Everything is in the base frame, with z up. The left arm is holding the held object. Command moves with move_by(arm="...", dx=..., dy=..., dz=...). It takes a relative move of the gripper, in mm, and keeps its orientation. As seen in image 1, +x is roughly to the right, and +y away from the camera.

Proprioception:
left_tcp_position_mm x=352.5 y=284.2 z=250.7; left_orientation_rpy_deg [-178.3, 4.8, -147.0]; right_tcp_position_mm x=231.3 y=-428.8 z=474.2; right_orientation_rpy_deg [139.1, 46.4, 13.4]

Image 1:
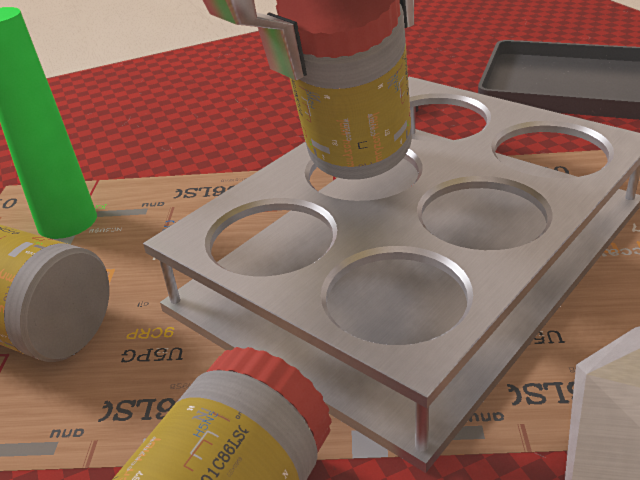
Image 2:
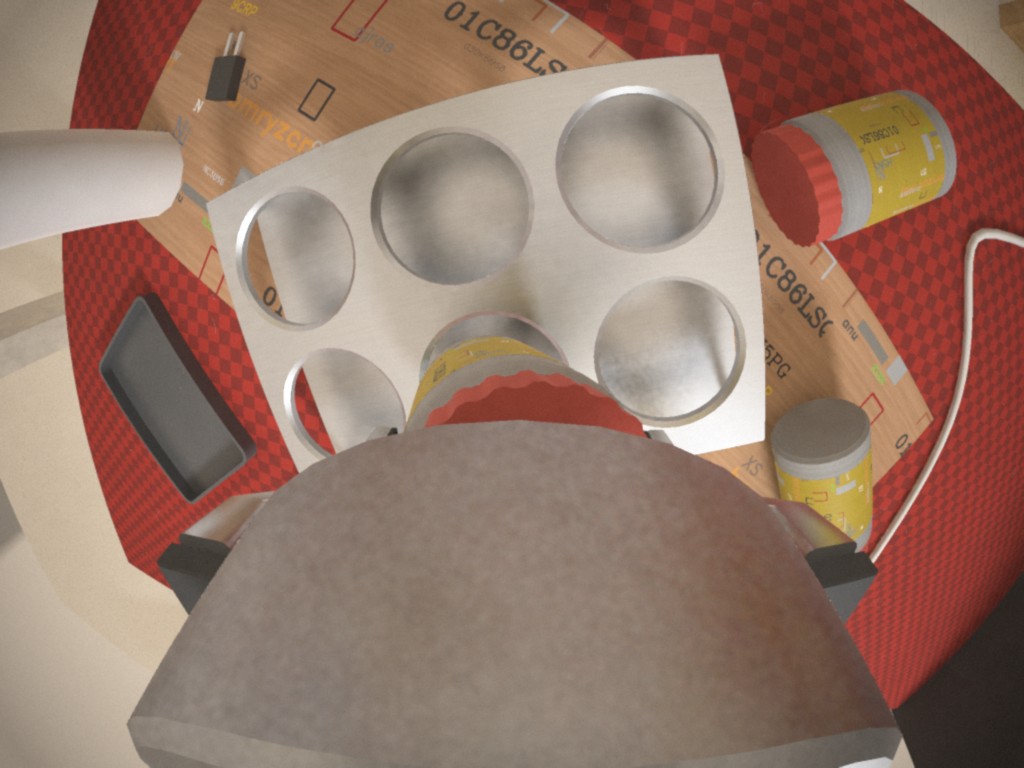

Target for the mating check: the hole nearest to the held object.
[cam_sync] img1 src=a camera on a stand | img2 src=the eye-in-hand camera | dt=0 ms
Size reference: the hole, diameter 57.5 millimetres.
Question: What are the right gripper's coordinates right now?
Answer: x=231.3 y=-428.8 z=474.2
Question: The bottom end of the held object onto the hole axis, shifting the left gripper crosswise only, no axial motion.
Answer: move_by(arm="left", dx=1.2, dy=-1.7, dz=0.0)
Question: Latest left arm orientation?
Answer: [-178.3, 4.8, -147.0]
